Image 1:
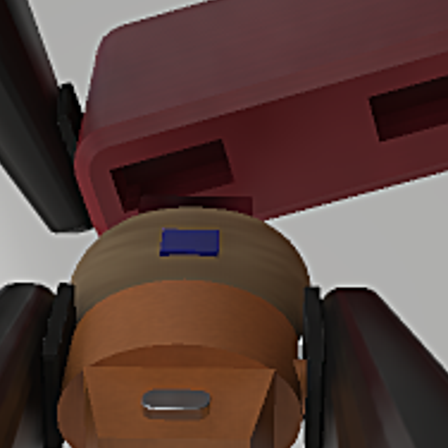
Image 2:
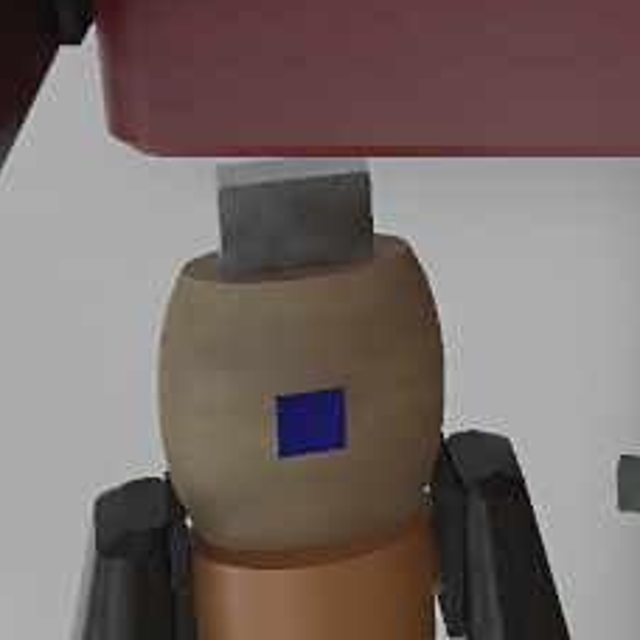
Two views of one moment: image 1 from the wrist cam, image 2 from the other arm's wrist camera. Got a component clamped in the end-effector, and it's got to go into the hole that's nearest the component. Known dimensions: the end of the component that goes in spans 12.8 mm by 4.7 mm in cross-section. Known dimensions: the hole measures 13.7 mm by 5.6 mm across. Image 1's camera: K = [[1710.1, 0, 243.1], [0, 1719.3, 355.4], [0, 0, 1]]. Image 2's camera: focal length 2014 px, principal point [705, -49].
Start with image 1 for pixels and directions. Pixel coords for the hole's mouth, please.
[172, 176]
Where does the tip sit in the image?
[197, 214]
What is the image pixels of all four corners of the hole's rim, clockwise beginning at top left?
[109, 169], [221, 138], [235, 182], [124, 213]
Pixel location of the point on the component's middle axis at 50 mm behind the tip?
[179, 422]
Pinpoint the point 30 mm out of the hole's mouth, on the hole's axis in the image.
[165, 284]
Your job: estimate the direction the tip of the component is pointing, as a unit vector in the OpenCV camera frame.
[0.01, -0.44, 0.90]
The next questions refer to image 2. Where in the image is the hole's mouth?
[254, 127]
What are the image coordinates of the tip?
[291, 168]
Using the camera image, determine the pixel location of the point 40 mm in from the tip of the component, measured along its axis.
[314, 565]
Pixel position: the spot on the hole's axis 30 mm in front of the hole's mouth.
[280, 436]
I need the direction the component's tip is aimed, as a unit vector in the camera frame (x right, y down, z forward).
[0.01, -0.95, -0.32]
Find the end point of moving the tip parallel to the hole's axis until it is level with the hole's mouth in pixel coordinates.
[287, 110]
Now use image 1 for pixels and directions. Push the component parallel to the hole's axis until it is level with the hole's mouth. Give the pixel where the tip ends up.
[197, 196]
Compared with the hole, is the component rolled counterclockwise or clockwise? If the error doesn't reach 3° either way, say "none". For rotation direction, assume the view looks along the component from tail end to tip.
Clockwise
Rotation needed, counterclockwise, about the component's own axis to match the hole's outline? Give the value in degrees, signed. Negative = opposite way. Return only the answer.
17
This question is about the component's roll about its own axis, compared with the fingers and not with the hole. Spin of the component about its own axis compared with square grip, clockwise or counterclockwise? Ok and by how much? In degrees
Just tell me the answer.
0°
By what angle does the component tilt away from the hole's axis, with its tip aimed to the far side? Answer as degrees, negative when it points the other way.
1
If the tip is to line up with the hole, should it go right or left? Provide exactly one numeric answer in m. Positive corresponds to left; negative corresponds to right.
0.0031
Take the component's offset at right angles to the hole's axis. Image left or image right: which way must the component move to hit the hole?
Image left
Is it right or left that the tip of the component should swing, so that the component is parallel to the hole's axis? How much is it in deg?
Left, 1°
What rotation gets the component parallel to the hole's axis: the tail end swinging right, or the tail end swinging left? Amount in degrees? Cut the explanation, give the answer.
Right, 1°
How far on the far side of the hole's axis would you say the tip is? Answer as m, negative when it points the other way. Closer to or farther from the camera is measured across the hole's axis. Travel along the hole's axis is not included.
0.0024
